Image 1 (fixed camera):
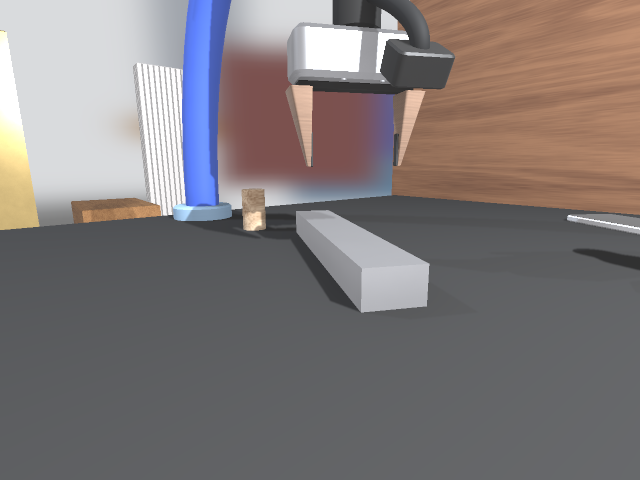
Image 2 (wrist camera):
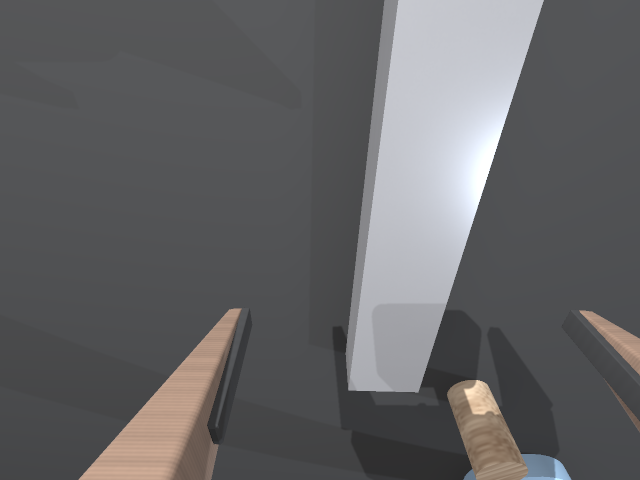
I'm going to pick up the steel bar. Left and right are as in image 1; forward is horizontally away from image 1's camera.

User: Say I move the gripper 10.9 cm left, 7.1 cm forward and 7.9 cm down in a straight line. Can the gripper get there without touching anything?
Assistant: No.
